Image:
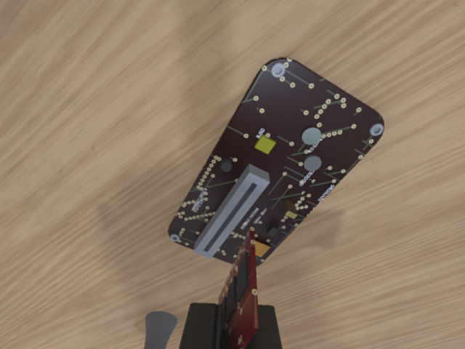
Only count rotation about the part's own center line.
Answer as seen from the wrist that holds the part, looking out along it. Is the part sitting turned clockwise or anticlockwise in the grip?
Clockwise
